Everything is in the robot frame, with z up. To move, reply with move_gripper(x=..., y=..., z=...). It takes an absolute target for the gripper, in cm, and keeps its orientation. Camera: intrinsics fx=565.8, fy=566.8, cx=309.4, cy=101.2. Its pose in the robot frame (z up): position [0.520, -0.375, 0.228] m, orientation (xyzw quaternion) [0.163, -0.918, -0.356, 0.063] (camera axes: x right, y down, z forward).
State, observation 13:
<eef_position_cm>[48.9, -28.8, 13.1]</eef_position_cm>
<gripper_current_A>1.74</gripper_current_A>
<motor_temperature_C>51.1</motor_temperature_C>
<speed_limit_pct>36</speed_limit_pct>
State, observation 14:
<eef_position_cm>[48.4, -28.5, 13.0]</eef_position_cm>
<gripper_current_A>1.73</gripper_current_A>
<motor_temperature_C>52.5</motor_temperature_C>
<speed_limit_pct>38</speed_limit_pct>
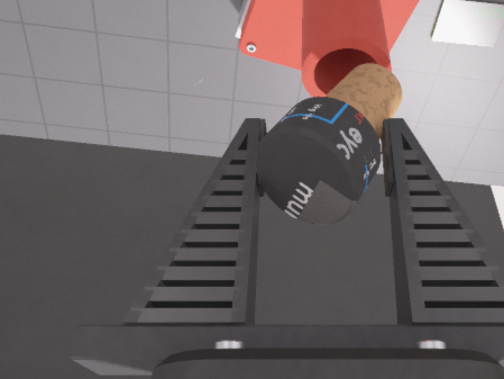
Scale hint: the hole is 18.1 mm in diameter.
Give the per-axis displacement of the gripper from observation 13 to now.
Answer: [-0.5, 0.3, -0.1]
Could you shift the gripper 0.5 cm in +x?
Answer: move_gripper(x=48.9, y=-28.5, z=13.0)
